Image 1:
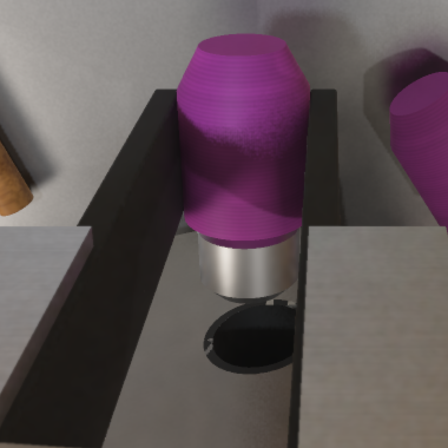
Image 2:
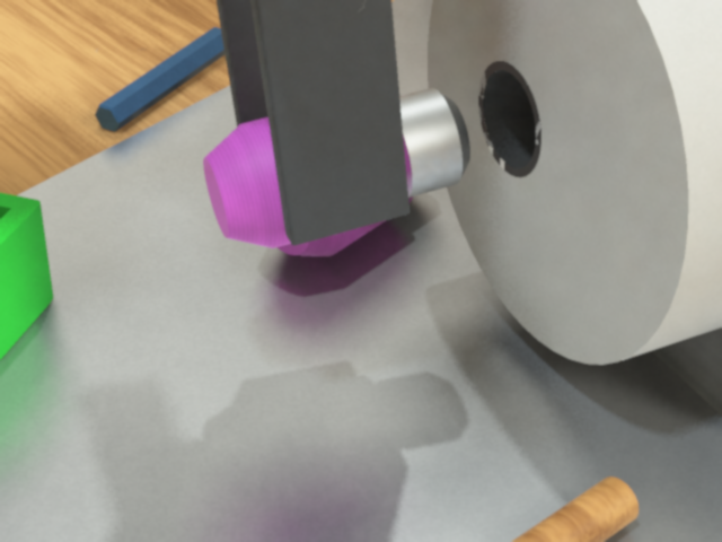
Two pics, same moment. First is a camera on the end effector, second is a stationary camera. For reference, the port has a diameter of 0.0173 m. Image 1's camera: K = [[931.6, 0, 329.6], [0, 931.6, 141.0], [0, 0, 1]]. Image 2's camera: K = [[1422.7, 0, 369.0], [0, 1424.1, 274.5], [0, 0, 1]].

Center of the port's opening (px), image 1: x=260, y=334
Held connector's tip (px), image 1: x=250, y=286
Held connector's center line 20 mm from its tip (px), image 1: x=246, y=178
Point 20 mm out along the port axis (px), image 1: x=242, y=239
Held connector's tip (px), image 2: x=456, y=132
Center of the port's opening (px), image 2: x=509, y=119
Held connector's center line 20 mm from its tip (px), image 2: x=346, y=162
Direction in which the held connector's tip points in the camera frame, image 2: [0.94, -0.27, 0.23]
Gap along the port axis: 11 mm
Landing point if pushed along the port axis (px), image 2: x=509, y=119
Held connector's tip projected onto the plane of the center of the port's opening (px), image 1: x=260, y=334
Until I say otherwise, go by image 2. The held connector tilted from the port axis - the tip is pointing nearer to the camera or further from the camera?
Nearer
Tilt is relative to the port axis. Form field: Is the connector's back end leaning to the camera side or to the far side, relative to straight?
The back end leans 9° to the far side.
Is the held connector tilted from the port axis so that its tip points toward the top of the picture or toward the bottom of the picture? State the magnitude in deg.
Up, 1°
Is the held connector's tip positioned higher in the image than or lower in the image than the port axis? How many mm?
0 mm
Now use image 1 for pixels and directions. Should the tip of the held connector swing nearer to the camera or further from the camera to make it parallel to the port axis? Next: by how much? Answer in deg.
Further, 5°
